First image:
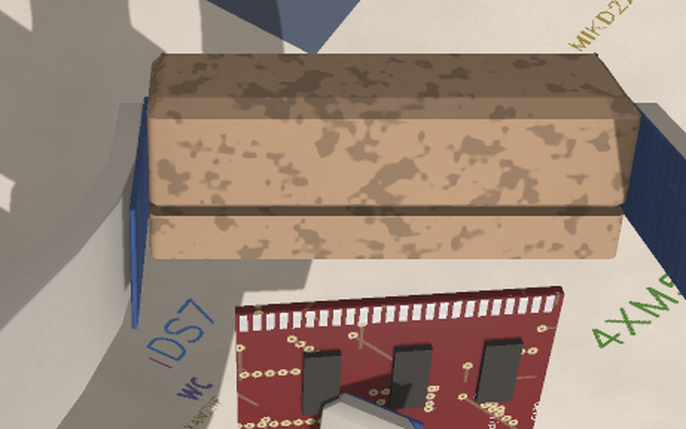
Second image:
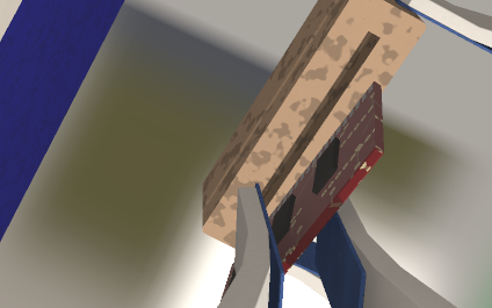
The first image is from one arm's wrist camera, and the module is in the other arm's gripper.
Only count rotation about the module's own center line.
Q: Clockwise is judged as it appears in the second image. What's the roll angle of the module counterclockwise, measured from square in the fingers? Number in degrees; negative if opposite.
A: -30.8
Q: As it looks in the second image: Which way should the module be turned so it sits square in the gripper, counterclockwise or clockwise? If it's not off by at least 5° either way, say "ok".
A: Counterclockwise
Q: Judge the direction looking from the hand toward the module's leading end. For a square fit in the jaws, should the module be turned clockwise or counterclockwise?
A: Counterclockwise
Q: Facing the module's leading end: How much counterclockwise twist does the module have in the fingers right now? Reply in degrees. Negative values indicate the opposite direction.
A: +30.8
